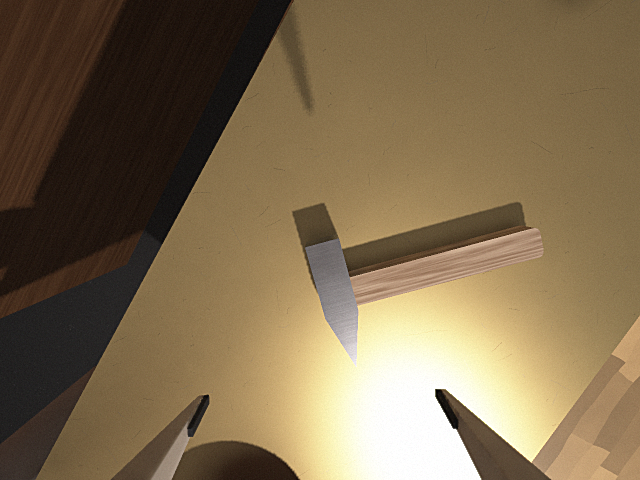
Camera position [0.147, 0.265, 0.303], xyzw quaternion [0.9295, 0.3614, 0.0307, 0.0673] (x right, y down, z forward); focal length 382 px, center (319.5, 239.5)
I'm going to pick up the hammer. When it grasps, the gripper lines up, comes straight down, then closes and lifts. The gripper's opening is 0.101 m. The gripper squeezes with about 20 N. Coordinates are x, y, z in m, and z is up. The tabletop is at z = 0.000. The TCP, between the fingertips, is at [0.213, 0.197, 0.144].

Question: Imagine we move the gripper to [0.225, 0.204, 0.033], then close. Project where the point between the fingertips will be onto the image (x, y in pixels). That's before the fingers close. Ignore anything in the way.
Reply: [338, 316]

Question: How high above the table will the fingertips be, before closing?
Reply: 0.033 m

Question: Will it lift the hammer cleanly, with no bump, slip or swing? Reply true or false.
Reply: false
